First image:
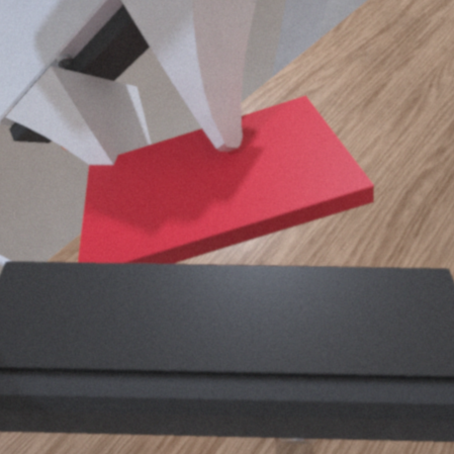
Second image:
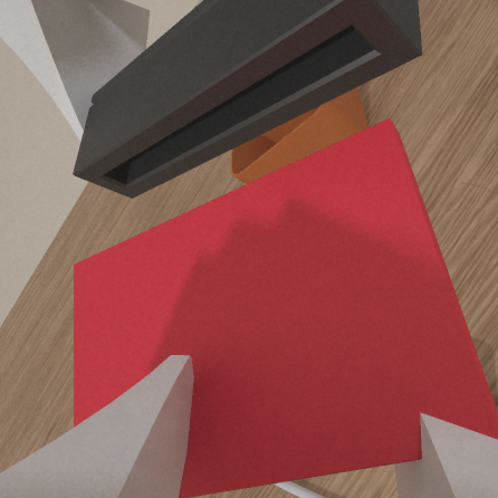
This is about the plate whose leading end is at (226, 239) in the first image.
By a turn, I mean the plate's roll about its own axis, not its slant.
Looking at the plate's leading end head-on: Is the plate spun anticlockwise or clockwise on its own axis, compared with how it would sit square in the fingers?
clockwise
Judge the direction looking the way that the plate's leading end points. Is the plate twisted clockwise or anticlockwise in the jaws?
anticlockwise
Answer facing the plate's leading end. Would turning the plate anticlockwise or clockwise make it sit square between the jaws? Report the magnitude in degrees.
28 deg anticlockwise
